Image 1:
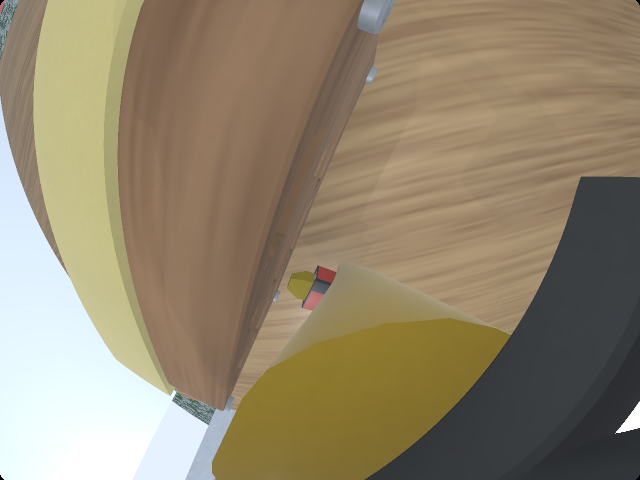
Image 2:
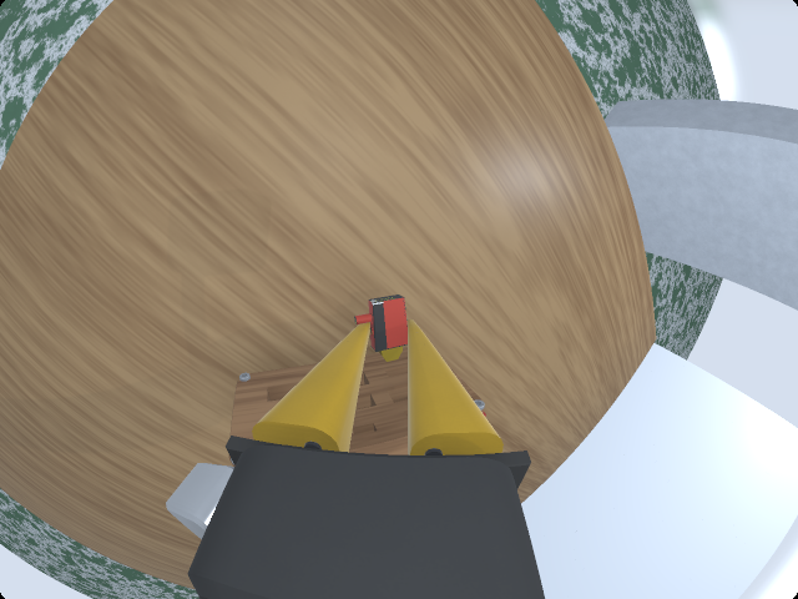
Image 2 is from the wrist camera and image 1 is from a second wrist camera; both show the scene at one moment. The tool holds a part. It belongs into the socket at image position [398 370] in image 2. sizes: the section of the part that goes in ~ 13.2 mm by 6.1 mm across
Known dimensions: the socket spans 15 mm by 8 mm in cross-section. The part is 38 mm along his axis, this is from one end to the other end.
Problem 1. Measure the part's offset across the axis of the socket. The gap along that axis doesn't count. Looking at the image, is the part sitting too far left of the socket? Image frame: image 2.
Yes

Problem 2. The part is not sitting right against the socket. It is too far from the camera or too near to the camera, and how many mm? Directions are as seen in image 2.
Too far from the camera, by 6 mm.

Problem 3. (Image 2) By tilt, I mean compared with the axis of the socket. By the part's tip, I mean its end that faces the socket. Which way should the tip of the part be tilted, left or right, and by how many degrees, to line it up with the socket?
Left, 3.7 degrees

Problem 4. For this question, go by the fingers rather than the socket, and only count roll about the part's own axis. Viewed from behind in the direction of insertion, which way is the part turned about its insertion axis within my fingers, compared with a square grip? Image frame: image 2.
Anticlockwise

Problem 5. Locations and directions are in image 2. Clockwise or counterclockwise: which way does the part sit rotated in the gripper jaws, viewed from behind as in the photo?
Counterclockwise

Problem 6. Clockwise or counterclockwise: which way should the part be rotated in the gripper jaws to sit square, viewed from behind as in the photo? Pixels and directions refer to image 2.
Clockwise

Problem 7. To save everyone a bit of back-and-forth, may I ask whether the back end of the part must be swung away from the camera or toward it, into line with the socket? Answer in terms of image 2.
Toward
